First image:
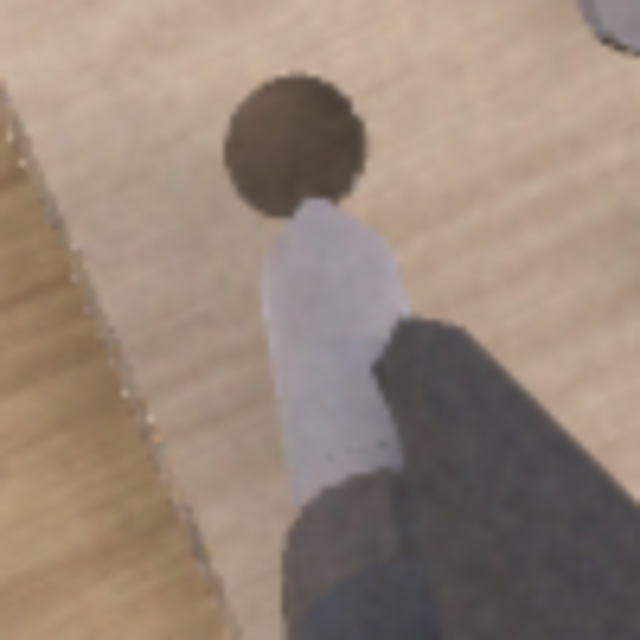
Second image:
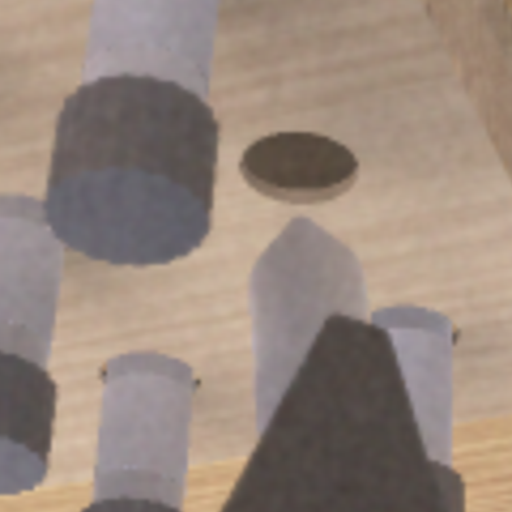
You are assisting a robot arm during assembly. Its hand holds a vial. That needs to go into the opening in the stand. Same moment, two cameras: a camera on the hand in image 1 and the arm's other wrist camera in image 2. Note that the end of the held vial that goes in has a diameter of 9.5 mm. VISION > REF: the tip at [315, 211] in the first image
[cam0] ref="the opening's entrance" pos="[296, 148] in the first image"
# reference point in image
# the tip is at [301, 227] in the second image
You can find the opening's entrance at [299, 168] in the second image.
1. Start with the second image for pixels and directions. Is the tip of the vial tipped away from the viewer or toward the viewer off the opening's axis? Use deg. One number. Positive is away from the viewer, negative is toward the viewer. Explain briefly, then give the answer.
If it were straight, the vial would be seen about 54° from end-on
It's seen about 32° from end-on
Its rear end leans 54 - 32 = 22° toward the viewer, so its tip points away from the viewer
=> 22
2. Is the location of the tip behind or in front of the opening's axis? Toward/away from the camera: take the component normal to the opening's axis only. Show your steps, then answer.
The second image: tip at [301, 227], opening at [299, 168]
The first image: tip at [315, 211], opening at [296, 148]
Let g be the gap along the axis, d the offset away from the second image's camera, and s the offset to the right in the second image
s ≈ 0.5 mm
In the second image it looks 5.0 mm out along the axis: 0.79 g + 0.61 d = 5.0
In the first image it looks 3.0 mm across the axis (down is positive): -0.85 d + 0.53 s = 3.0
Solving: g = 8.8 mm, d = -3.2 mm
=> In front
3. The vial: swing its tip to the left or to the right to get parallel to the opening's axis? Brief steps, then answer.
Tip at [301, 227]
10 mm back along its center line: [307, 293]
If it were straight, that would be at [295, 326]
The difference has a component of 10.5 px to the right
At about 12.25 px/mm, that's 10.5 / 12.25 = 0.9 mm
Its rear end leans asin(0.9 / 10) = 5° that way, so its tip points to the left
=> Right
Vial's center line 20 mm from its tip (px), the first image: [349, 378]
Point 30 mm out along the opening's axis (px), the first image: [398, 213]
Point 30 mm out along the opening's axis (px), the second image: [281, 465]
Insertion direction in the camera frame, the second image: [-0.02, -0.81, 0.59]
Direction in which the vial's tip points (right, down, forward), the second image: [-0.15, -0.52, 0.84]
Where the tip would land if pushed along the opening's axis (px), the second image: [306, 147]
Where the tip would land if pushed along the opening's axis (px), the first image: [289, 193]
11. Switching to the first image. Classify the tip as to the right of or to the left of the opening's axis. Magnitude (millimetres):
Left, 0.4 mm
